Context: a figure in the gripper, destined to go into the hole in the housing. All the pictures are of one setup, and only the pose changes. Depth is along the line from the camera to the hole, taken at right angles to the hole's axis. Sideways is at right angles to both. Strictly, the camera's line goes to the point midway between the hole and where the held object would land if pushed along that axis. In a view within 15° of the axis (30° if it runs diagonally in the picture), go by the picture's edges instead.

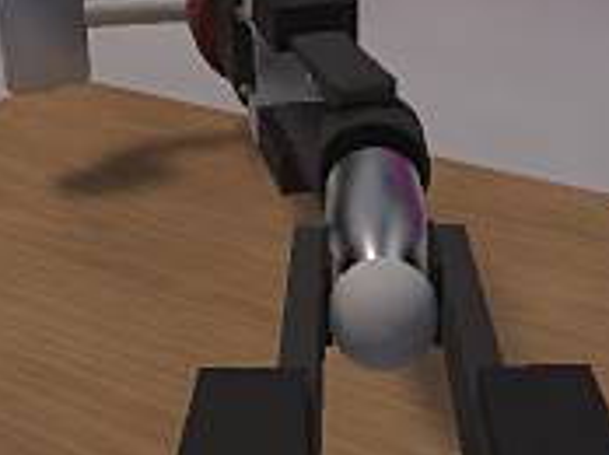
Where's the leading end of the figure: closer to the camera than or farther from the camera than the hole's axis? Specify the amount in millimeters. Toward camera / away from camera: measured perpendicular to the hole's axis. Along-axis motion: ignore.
closer, 0.1 mm
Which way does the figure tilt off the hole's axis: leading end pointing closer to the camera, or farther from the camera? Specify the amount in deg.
farther, 0.2 deg
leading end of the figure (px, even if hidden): (373, 190)
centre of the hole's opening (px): (373, 172)
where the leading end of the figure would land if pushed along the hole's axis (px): (372, 172)
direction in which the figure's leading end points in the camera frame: [0.03, -0.31, 0.95]

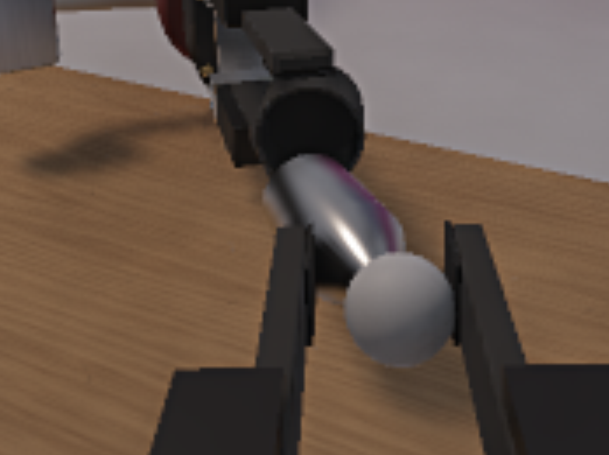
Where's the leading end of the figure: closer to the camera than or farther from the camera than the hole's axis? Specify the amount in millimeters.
farther, 6.3 mm
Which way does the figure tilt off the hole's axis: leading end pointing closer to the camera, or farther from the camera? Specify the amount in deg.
farther, 3.8 deg
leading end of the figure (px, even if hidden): (307, 198)
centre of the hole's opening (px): (310, 137)
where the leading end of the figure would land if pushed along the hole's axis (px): (311, 157)
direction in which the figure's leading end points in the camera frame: [-0.34, -0.27, 0.90]

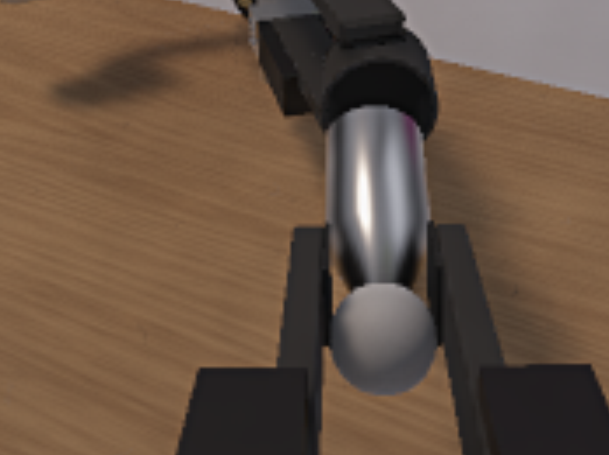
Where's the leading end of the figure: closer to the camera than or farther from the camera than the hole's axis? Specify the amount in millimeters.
farther, 1.0 mm
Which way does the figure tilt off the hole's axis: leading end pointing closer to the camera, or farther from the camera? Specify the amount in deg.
closer, 13.1 deg
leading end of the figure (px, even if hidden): (373, 141)
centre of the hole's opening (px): (379, 110)
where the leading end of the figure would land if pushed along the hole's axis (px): (371, 114)
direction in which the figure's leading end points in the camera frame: [0.01, -0.65, 0.76]

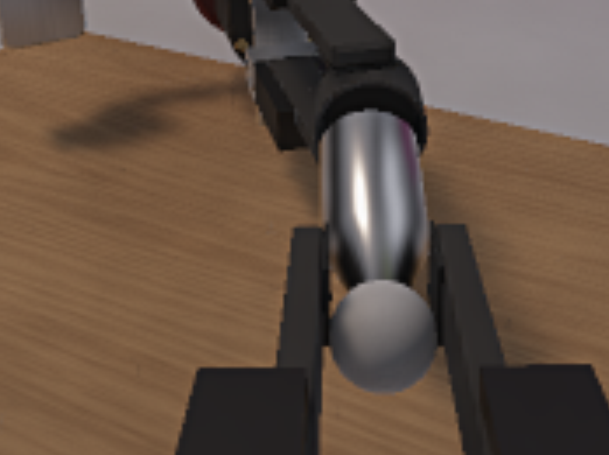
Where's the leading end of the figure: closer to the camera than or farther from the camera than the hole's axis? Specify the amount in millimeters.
closer, 4.7 mm
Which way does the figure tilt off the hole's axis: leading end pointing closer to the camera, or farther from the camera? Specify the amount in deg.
closer, 15.3 deg
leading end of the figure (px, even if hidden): (368, 146)
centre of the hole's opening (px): (370, 133)
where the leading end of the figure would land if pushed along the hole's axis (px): (366, 118)
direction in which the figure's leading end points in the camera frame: [-0.01, -0.61, 0.79]

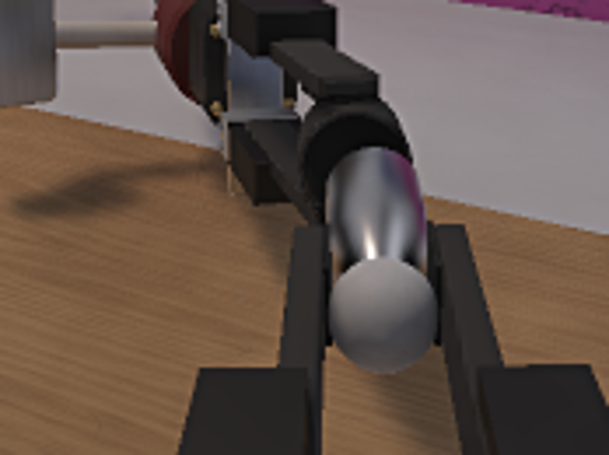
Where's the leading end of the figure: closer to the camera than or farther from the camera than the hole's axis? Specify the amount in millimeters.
farther, 3.5 mm
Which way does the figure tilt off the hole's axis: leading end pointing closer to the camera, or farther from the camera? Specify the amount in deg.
closer, 4.2 deg
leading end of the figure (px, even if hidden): (373, 190)
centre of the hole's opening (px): (355, 165)
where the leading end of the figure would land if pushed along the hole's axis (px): (369, 174)
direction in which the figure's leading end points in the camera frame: [0.03, -0.31, 0.95]

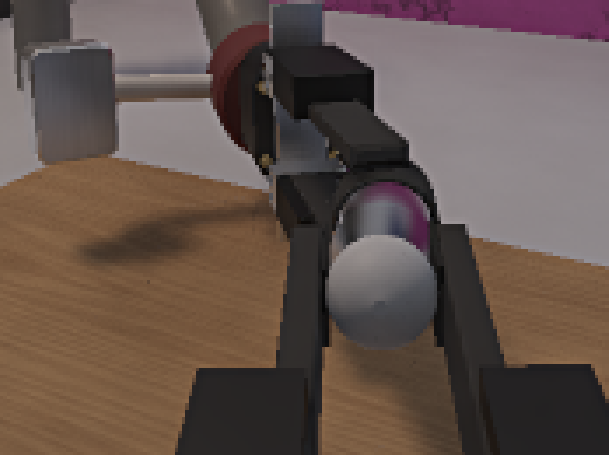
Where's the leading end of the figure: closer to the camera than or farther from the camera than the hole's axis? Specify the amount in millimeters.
closer, 9.1 mm
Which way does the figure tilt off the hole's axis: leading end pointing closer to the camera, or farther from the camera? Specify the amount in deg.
farther, 9.1 deg
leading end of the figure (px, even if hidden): (385, 227)
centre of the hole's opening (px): (386, 229)
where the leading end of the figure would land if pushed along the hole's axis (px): (383, 200)
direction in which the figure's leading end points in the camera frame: [0.09, -0.05, 0.99]

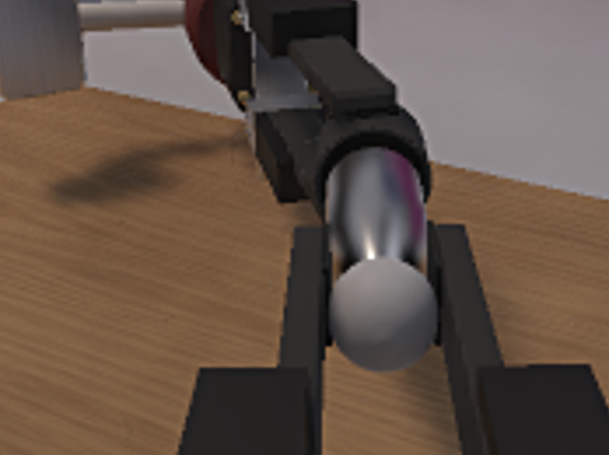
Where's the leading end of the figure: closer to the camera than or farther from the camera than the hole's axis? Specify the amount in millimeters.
0.0 mm
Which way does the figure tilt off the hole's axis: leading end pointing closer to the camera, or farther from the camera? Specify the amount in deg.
0.0 deg
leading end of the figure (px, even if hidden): (373, 190)
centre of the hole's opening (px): (373, 182)
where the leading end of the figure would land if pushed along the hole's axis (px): (373, 182)
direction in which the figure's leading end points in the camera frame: [0.03, -0.31, 0.95]

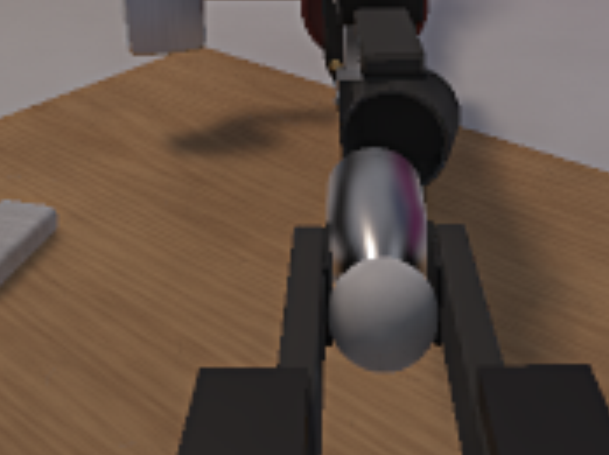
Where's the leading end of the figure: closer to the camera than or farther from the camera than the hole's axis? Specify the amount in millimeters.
farther, 5.5 mm
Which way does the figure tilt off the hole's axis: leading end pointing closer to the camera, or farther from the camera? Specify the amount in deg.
farther, 6.1 deg
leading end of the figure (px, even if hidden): (373, 190)
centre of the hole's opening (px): (393, 141)
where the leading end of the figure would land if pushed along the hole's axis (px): (389, 159)
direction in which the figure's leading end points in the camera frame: [0.03, -0.31, 0.95]
